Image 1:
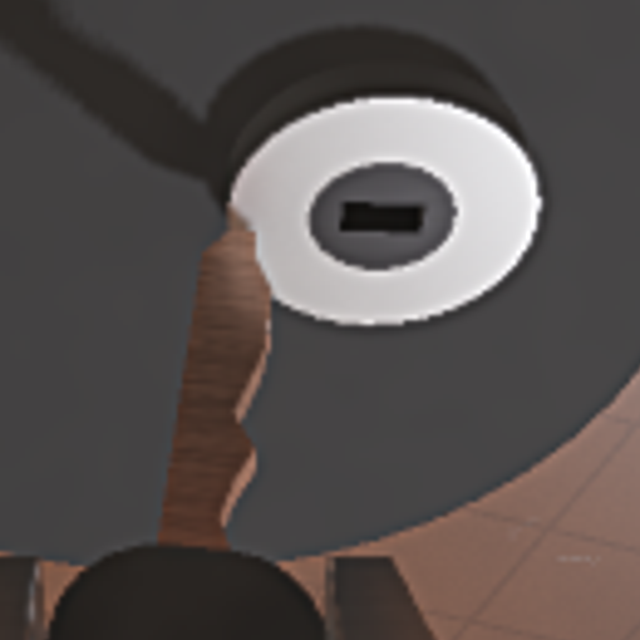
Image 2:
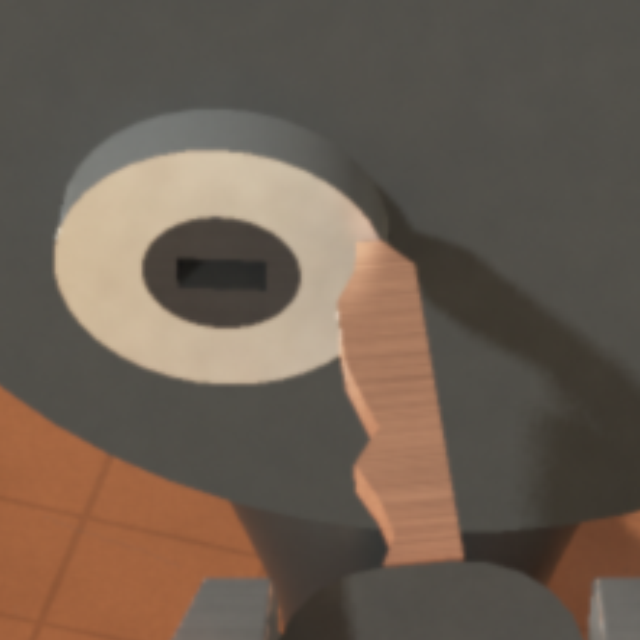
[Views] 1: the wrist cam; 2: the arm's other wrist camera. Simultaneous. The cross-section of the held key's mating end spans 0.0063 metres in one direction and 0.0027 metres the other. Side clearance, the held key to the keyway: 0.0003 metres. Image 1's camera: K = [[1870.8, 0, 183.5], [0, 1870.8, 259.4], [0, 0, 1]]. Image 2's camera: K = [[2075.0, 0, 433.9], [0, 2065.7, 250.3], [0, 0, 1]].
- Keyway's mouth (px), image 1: [382, 217]
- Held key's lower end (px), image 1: [243, 241]
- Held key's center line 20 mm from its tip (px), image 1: [217, 431]
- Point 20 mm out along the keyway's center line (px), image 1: [402, 401]
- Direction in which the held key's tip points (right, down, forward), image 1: [0.12, -0.73, 0.68]
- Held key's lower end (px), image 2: [369, 254]
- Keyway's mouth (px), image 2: [221, 274]
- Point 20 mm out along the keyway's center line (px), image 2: [200, 476]
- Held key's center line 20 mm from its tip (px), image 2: [397, 447]
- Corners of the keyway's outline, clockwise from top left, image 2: [176, 257], [265, 260], [266, 290], [177, 287]
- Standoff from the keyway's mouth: 0.3 mm
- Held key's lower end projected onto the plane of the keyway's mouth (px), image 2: [369, 251]
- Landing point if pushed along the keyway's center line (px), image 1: [243, 238]
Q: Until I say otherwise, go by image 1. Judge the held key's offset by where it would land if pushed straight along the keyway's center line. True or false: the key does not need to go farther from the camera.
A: True
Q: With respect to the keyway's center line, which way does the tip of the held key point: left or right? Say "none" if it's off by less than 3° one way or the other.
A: Right
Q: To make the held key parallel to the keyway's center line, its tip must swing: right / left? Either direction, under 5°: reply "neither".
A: Left
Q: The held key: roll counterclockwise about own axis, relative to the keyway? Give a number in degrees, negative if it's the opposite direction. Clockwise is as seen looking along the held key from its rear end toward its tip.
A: +3
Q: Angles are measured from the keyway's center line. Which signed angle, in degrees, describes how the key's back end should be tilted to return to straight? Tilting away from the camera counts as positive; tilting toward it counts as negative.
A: -2°
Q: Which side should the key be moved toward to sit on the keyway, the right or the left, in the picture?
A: right
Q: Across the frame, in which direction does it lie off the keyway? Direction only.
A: left
